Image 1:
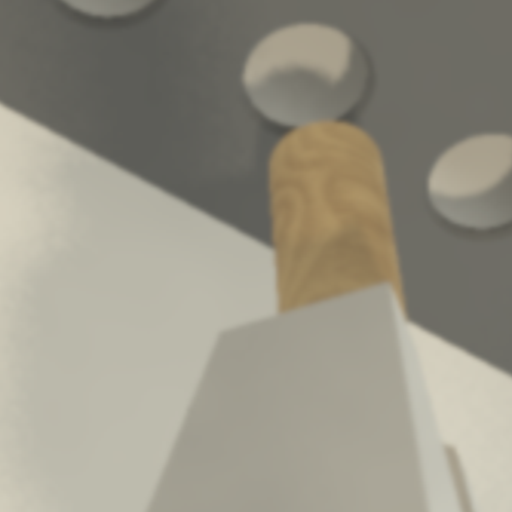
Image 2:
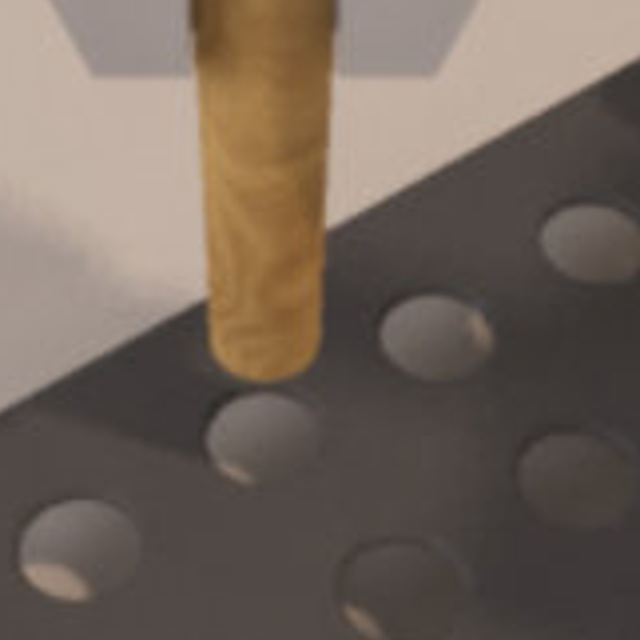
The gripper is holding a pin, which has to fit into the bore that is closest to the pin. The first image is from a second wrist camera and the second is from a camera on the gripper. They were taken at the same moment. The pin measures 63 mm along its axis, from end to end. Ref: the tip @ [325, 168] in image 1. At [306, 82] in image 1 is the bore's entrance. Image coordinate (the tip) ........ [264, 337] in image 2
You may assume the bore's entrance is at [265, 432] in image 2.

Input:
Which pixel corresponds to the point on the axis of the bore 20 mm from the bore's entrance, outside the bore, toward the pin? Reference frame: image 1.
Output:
[316, 178]
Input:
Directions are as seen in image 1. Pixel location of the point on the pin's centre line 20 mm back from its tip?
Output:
[337, 282]
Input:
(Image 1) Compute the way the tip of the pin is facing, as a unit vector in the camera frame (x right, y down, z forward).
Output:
[-0.02, -0.58, 0.81]
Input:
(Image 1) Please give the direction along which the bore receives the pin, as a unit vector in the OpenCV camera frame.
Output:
[-0.03, -0.58, 0.81]
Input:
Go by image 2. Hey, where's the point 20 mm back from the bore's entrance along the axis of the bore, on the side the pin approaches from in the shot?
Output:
[265, 321]
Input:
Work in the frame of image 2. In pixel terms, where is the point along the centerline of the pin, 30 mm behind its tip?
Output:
[264, 116]
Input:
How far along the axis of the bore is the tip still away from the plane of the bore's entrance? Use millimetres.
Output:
18.6 mm
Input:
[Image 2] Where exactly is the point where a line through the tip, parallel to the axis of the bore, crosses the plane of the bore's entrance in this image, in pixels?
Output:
[265, 439]
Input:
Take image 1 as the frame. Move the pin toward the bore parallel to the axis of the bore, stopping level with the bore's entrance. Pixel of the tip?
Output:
[315, 79]
